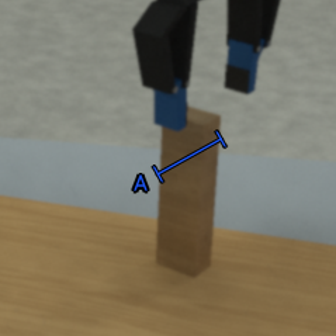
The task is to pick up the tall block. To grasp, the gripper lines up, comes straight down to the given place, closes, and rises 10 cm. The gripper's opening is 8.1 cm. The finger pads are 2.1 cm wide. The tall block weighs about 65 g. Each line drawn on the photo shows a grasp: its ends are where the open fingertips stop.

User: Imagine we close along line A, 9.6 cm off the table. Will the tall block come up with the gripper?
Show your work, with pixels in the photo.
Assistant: Open fingertips: [158, 174] and [220, 139]
Way in: clear.
The fingers overlap it by 3.3 cm from their tips.
Width at the pads: 2.4 cm
Once gripped, the pads press on it head-on.
Weight: about 65 g
Center of mass: [187, 192], 0.2 cm horizontally from the middle of where it's gripped
The pads can hold that.
Answer: Yes
